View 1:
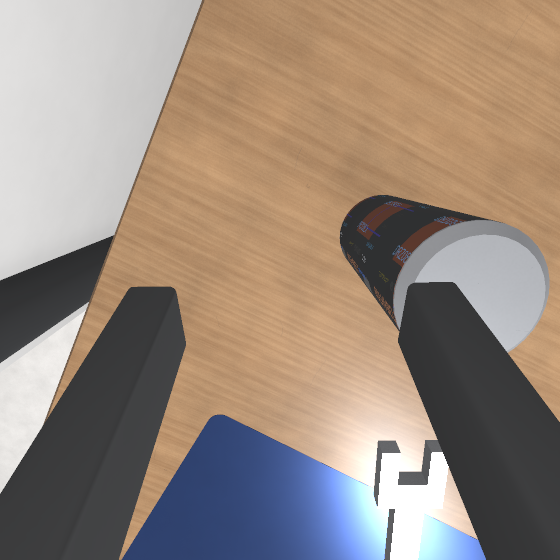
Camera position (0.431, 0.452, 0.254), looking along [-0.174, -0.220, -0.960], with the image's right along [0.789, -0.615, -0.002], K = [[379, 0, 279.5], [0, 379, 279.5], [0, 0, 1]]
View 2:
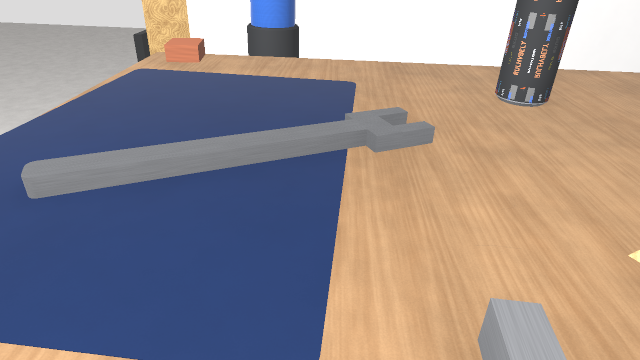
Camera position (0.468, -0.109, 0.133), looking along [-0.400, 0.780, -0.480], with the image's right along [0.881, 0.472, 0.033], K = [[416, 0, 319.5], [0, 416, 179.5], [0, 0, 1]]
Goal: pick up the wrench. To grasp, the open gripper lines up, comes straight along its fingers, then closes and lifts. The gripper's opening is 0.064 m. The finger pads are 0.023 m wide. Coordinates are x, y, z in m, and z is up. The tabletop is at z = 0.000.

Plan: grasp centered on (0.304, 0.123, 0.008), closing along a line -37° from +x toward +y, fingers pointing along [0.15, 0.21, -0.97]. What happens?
It's held firmly, and lifts cleanly.
